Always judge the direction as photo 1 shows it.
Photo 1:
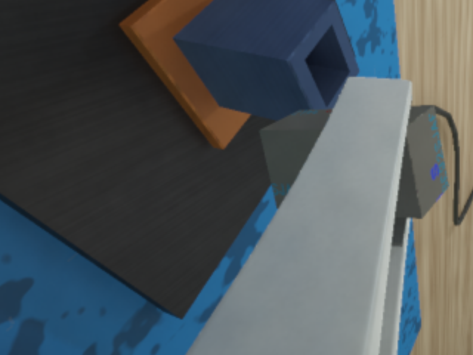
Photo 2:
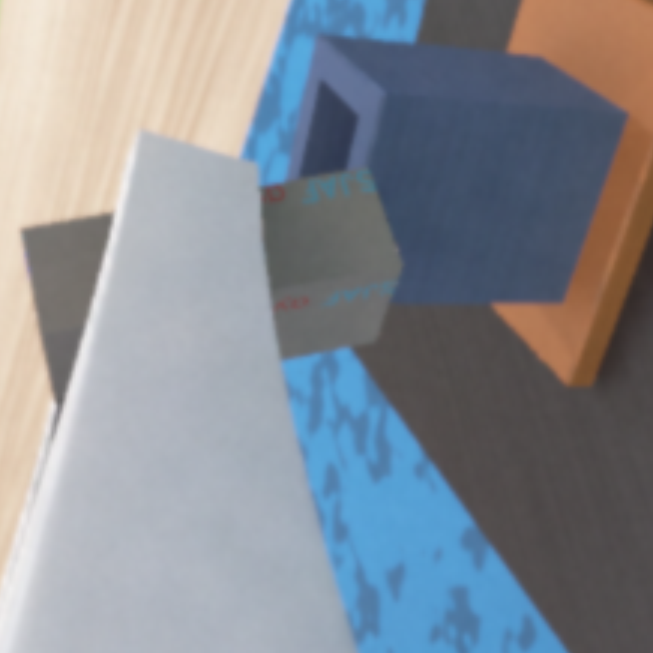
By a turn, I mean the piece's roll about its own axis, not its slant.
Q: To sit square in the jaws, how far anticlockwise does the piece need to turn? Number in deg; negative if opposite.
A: 18
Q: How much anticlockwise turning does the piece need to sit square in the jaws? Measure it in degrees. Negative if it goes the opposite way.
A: 18
